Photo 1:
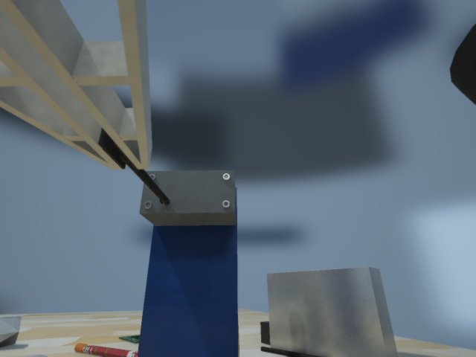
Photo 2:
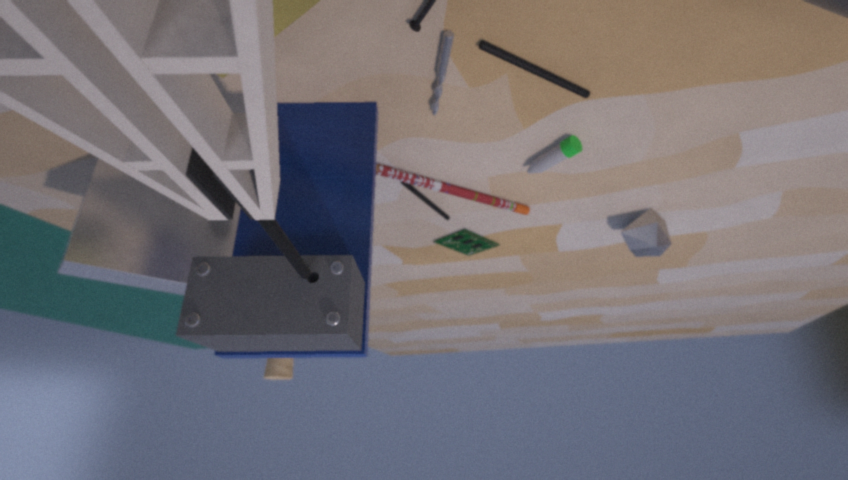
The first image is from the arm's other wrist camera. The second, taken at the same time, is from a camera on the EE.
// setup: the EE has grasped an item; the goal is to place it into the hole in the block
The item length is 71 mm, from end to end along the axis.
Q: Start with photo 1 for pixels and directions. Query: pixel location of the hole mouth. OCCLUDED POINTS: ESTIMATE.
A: [163, 200]

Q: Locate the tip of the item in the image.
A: [166, 202]

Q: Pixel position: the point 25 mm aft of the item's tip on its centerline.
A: [155, 189]

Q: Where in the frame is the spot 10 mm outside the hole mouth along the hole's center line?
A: [158, 195]

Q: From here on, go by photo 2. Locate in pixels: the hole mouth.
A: [312, 277]

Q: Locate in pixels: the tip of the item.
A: [305, 273]

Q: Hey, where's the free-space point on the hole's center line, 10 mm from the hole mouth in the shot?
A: [306, 268]

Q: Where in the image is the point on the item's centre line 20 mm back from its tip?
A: [290, 253]

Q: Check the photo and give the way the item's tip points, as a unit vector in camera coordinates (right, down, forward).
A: [0.00, 0.43, 0.91]

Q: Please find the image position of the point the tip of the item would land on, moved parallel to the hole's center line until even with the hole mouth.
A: [305, 274]

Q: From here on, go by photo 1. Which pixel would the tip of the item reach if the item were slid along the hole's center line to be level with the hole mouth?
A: [167, 202]

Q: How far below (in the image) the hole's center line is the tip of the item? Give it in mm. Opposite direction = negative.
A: 1

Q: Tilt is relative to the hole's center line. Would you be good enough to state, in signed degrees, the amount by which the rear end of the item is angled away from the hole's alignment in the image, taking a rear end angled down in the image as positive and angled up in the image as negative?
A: +1.5°

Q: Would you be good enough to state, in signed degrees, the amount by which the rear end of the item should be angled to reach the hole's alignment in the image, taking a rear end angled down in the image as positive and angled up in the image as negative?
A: -1.5°
